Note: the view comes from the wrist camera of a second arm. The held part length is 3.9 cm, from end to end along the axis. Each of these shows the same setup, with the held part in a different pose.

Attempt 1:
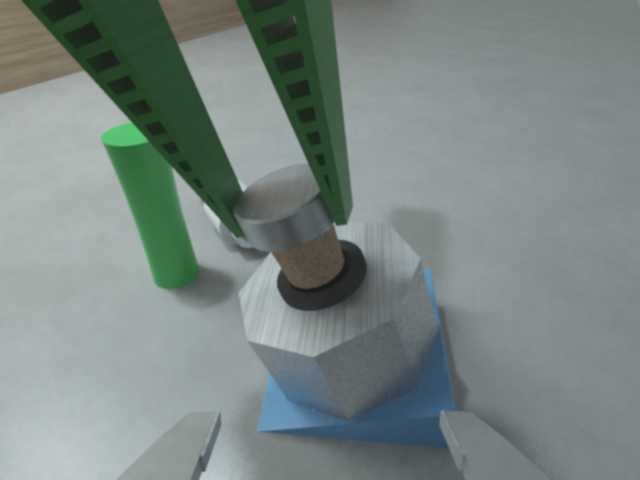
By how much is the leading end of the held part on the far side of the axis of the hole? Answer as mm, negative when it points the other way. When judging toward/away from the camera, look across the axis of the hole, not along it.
-2

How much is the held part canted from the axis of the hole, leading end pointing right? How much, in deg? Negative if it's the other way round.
0.0

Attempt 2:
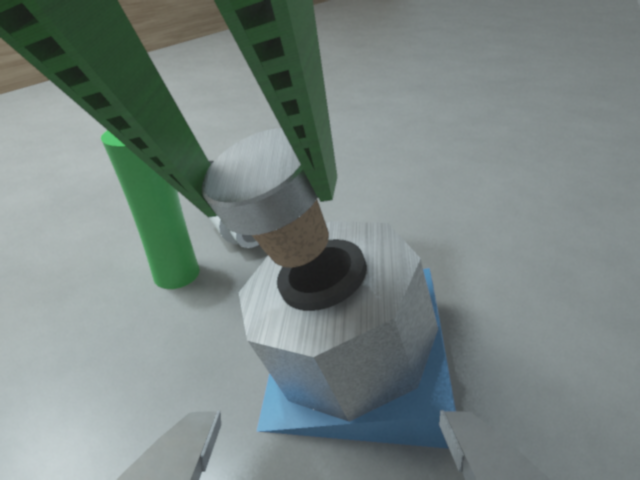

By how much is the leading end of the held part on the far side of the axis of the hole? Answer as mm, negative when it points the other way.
-6

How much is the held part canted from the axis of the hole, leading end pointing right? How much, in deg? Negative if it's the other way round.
3.1

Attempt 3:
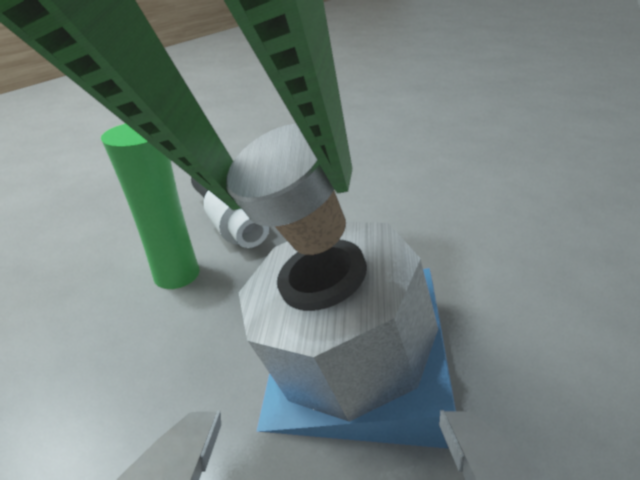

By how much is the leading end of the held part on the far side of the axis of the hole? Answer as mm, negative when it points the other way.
2

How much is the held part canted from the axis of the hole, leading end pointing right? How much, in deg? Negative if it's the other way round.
6.5

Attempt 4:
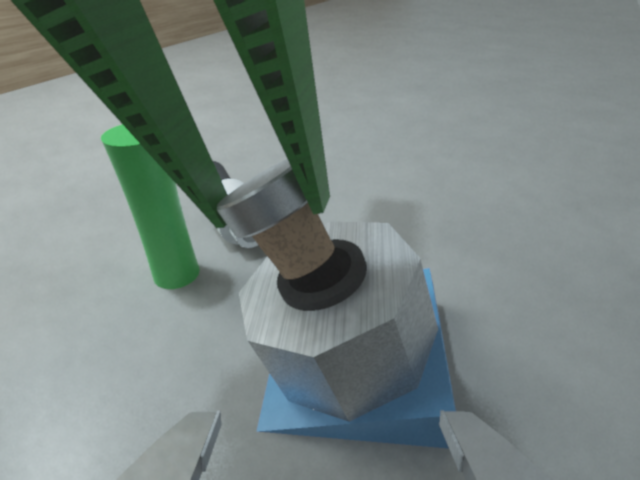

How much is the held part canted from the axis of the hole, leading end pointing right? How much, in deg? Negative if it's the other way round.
7.0

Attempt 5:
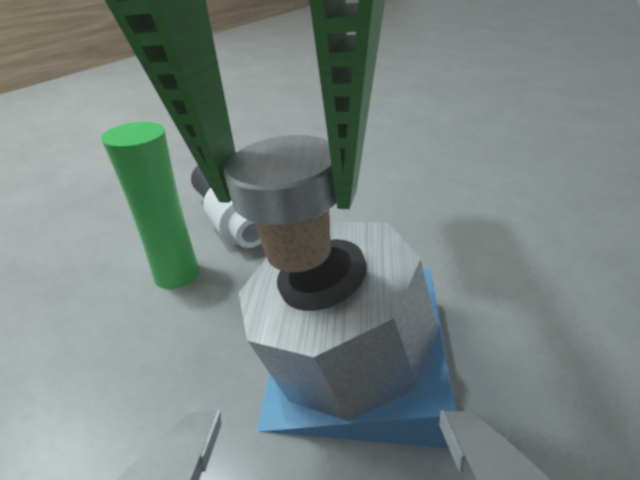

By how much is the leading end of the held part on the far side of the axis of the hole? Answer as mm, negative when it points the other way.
-8

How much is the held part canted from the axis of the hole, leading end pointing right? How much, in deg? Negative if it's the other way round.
-12.0

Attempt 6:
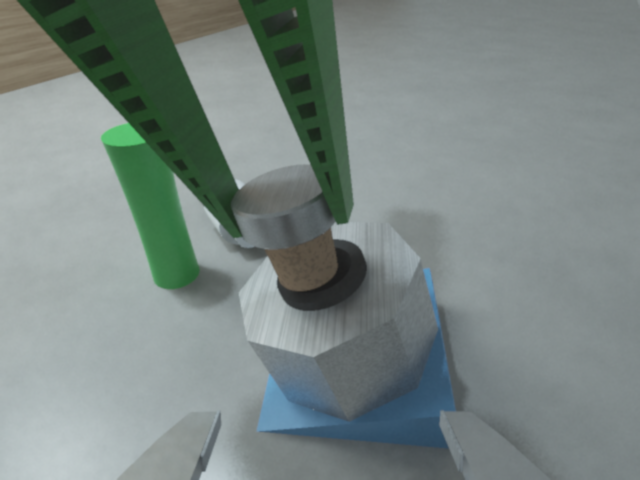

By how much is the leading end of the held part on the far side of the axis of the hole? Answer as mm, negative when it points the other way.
-4

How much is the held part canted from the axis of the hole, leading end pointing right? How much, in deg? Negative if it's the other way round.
-6.0

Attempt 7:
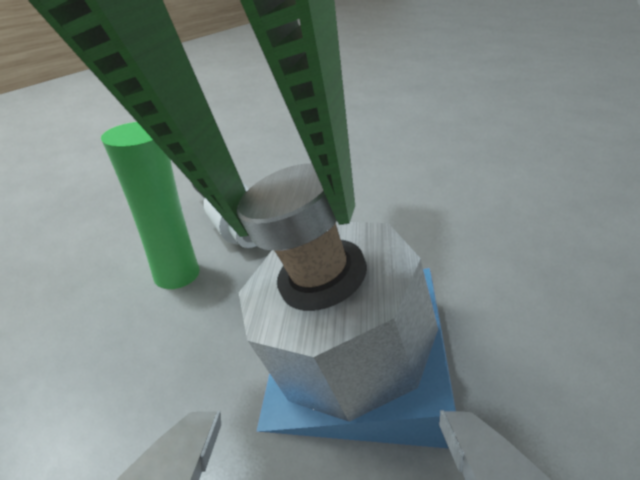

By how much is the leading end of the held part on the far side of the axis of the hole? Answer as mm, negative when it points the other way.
0

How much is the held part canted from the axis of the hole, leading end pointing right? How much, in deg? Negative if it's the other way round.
0.0

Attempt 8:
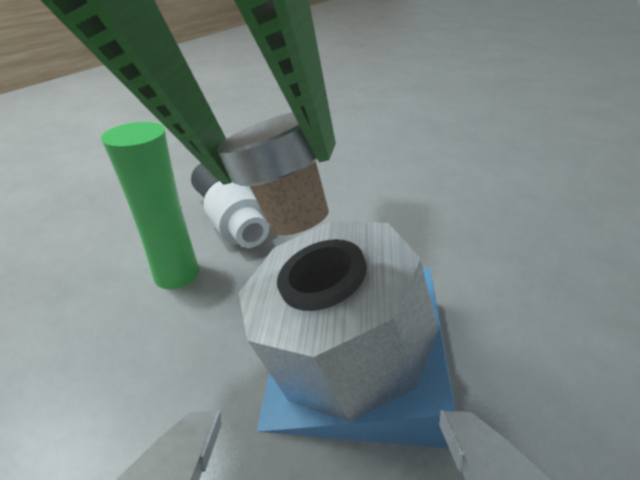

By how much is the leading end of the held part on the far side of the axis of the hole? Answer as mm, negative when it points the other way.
8

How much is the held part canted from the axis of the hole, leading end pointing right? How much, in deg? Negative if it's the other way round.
-2.5
